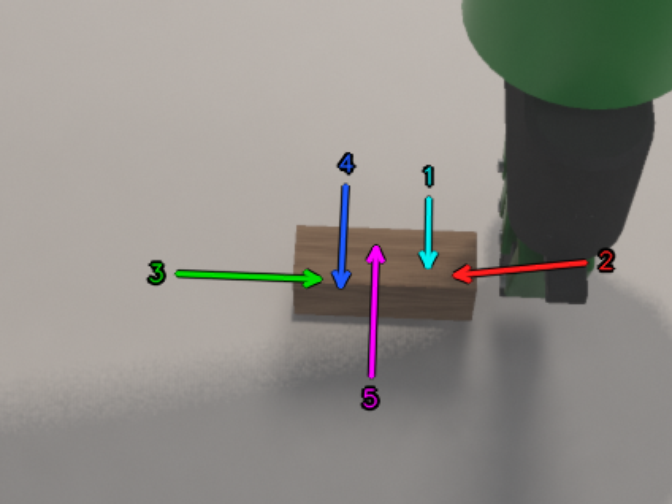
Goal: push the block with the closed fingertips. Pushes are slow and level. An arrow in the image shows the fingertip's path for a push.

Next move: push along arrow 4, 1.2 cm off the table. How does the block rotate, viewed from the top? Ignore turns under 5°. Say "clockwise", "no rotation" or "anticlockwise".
anticlockwise

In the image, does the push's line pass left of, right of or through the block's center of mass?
Left of it

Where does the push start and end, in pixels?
From (345, 186) to (340, 285)
